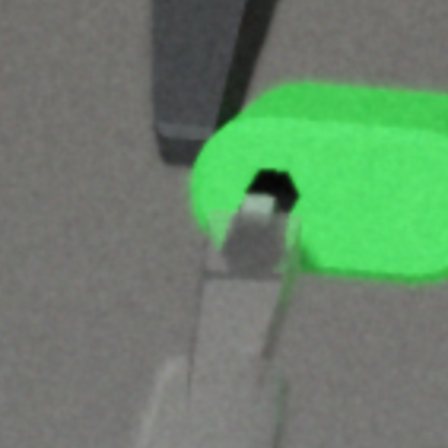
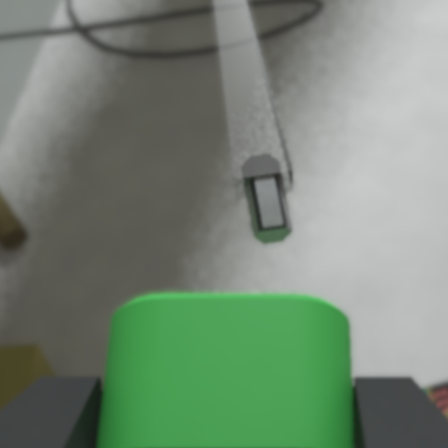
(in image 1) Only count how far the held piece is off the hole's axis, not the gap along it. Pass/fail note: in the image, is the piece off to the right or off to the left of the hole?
Off to the right
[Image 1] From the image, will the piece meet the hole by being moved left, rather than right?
Yes
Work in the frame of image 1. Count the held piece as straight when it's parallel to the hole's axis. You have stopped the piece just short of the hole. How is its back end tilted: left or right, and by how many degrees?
Right, 9.9°
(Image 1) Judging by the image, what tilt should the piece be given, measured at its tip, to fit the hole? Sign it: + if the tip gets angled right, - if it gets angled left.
9.9°
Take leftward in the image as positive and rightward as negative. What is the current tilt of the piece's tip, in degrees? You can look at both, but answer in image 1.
9.9°
